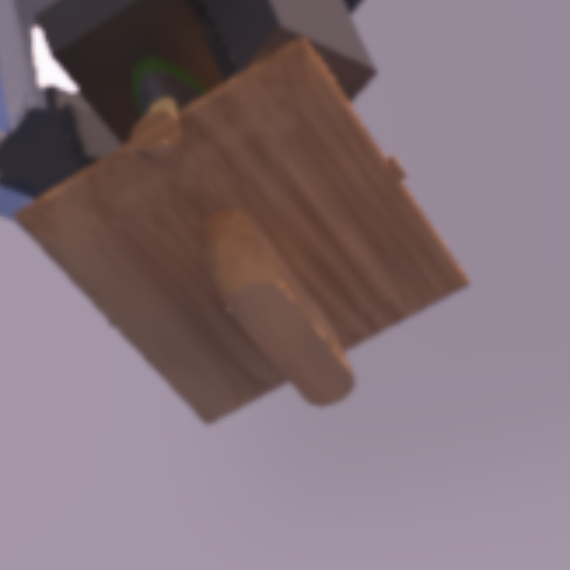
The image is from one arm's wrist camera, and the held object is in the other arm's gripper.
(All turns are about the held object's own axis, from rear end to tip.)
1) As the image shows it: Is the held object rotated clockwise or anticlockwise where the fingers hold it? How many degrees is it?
24.2 degrees clockwise
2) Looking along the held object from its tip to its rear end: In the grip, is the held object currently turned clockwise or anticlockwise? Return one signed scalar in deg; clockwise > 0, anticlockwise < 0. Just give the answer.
24.2
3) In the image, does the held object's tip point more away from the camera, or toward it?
toward
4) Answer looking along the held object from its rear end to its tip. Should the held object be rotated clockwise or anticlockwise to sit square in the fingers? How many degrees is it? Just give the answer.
24.2 degrees clockwise
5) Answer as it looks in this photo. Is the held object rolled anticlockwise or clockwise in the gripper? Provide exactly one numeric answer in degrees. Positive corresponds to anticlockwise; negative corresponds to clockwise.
-24.2
